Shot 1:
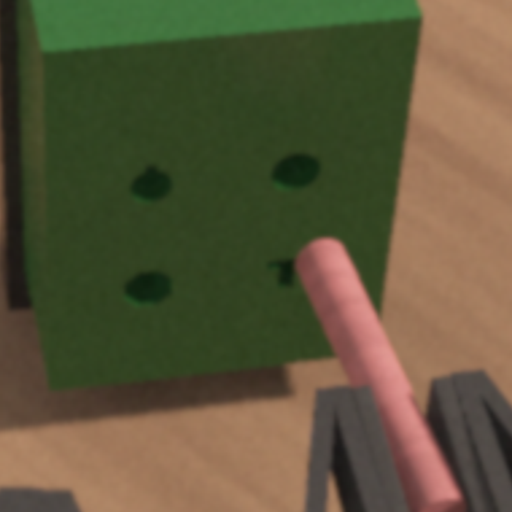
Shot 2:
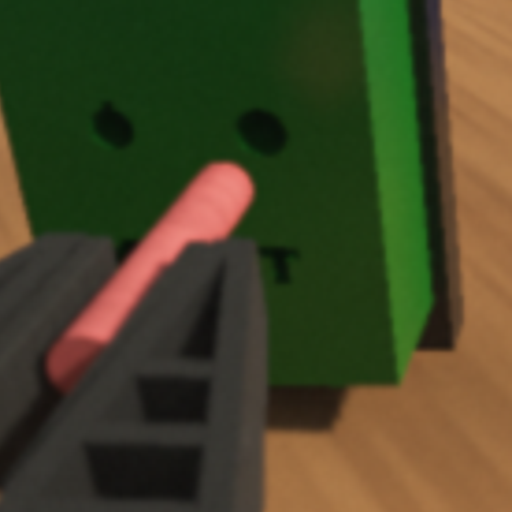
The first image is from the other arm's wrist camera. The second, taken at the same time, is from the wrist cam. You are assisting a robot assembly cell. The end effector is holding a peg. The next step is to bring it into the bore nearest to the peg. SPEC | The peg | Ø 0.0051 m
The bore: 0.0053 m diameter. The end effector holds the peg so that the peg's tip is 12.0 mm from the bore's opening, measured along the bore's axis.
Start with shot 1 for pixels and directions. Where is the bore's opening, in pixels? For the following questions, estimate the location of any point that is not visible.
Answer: (296, 172)
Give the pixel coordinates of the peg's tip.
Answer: (320, 259)
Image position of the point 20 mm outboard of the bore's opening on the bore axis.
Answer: (337, 312)
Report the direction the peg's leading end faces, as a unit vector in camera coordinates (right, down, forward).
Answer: [-0.28, -0.71, 0.65]
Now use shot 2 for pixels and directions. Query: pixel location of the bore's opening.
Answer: (261, 133)
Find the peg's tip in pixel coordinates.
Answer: (224, 189)
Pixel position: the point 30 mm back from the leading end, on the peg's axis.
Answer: (120, 324)
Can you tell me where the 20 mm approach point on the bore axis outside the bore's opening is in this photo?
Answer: (193, 220)
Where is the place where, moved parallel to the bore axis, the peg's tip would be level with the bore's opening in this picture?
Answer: (262, 139)
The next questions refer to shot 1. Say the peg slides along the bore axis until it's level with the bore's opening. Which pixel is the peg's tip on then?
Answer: (295, 176)
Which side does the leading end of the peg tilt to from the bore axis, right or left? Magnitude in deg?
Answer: Left, 6°
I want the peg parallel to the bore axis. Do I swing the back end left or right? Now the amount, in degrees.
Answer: Left, 6°
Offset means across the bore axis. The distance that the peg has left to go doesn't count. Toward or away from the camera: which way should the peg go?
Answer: Toward the camera
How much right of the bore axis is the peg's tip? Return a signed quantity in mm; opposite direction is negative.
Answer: -0.2
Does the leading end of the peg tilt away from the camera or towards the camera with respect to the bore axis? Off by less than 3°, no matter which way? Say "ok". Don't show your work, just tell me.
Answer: Away
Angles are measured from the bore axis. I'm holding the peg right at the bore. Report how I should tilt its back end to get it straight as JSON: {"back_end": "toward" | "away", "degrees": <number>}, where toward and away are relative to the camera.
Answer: {"back_end": "away", "degrees": 4}
